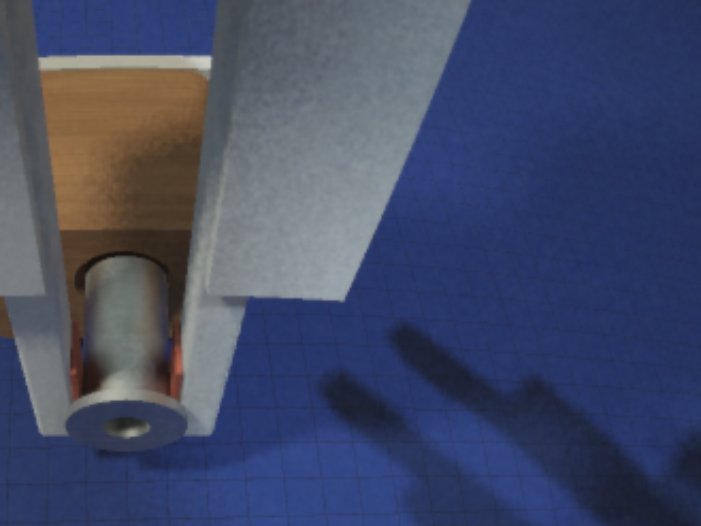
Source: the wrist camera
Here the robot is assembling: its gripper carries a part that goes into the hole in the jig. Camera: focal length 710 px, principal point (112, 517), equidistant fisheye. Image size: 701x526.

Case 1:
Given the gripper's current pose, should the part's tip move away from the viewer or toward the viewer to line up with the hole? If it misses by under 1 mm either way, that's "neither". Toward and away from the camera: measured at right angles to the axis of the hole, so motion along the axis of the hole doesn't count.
Away
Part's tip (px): (126, 281)
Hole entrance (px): (123, 281)
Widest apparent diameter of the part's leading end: 81 px
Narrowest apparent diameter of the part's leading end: 47 px
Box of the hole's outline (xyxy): [78, 254, 169, 307]
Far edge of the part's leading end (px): (126, 303)
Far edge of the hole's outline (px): (123, 307)
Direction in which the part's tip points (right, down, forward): [0.01, -0.95, 0.30]
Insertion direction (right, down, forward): [0.01, -0.95, 0.30]
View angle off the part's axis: 53 degrees
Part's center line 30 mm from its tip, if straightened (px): (126, 419)
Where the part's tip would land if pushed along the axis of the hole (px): (126, 270)
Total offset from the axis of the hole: 4 mm
